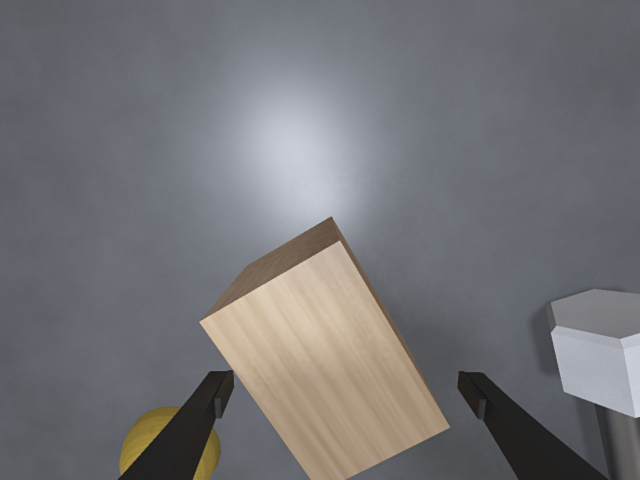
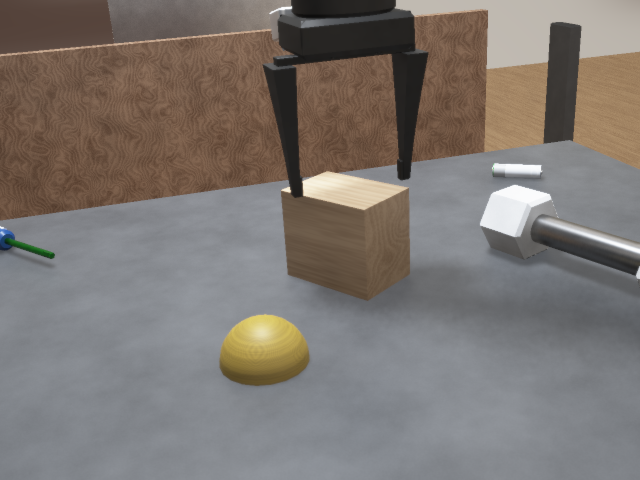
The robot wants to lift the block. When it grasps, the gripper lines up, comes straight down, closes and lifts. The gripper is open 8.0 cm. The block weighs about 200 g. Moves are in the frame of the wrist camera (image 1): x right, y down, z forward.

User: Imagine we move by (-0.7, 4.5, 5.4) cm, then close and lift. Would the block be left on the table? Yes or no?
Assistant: Yes

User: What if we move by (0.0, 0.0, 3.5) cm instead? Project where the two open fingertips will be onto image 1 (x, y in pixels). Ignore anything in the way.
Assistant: (254, 345) and (425, 346)

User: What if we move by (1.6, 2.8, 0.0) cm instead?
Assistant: (277, 455) and (500, 456)
